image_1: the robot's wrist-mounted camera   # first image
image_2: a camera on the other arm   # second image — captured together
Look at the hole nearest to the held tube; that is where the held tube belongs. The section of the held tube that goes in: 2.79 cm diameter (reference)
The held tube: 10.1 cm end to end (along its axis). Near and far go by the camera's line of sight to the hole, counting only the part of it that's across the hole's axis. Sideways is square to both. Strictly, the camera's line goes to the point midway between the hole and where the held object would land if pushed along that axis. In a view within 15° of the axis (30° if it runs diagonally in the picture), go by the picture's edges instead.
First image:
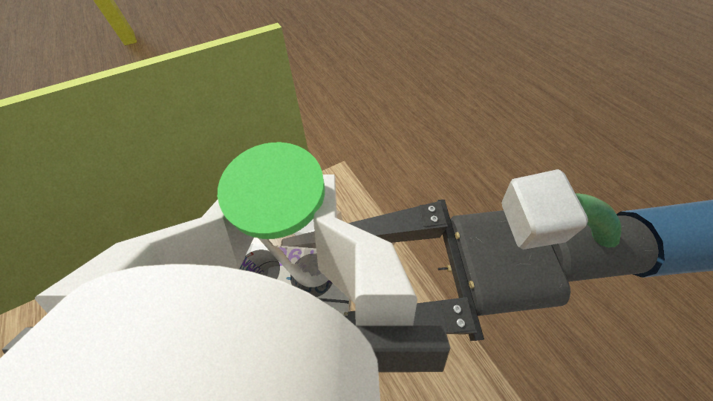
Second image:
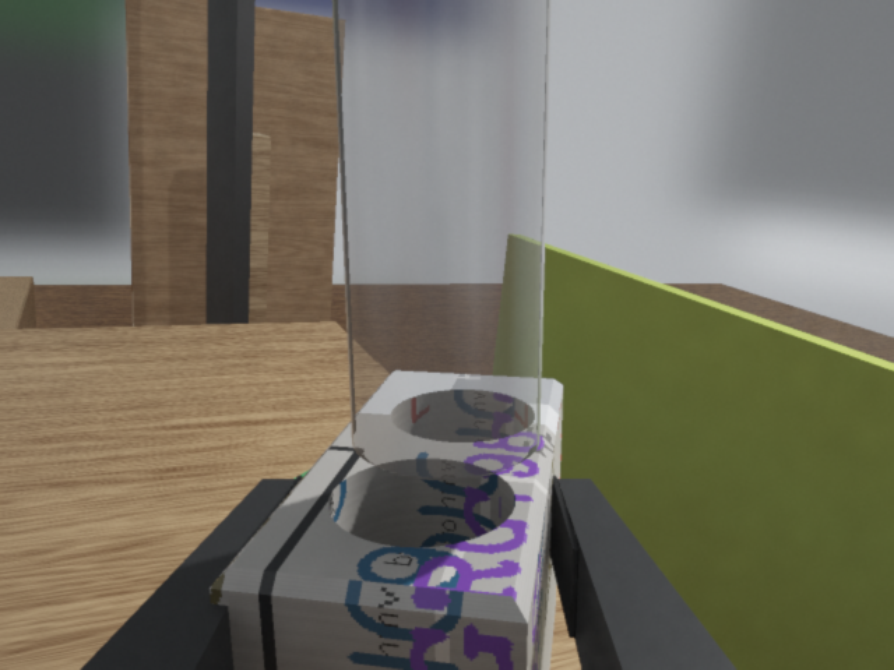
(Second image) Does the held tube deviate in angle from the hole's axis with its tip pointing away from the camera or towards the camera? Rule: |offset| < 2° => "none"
none
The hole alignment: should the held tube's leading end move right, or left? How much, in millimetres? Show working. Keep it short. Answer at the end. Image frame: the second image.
Tip at x=446, y=442, hole at x=422, y=497
Gap along the axis ≈ 10.2 mm
Pushed straight in, it lands at x=446, y=504
Its miss has a component of 24.2 px right
Scale that way ≈ 6.48 px/mm
Offset = 24.2 / 6.48 = 3.7 mm
Answer: 3.7 mm left
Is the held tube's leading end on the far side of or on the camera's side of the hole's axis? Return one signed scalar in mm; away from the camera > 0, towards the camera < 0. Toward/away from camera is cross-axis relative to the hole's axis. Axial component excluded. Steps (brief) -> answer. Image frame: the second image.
The second image: tip at x=446, y=442, hole at x=422, y=497
The first image: tip at x=313, y=264, hole at x=312, y=274
Let g be the gap along the axis, d the offset away from the second image's camera, and s the offset to the right in the second image
s ≈ 3.7 mm
In the second image it looks 8.0 mm out along the axis: 0.89 g + 0.46 d - 0.01 s = 8.0
In the first image it looks 3.8 mm across the axis (right is positive): -0.89 d + 0.45 s = 3.8
Solving: g = 10.3 mm, d = -2.4 mm
Answer: -2.4
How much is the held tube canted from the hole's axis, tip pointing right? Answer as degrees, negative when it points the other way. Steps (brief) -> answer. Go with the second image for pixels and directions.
Tip at x=446, y=442
50 mm back along its center line: x=442, y=92
If it were straight, that would be at x=442, y=92
The difference has a component of 0.0 px left
At about 7.57 px/mm, that's 0.0 / 7.57 = 0.0 mm
Its rear end leans asin(0.0 / 50) = 0° that way
Answer: 0
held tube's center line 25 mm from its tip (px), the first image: x=307, y=253
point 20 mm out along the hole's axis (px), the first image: x=307, y=267
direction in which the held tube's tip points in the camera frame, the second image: [0.01, 0.96, 0.27]
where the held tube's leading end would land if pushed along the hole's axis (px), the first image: x=315, y=268
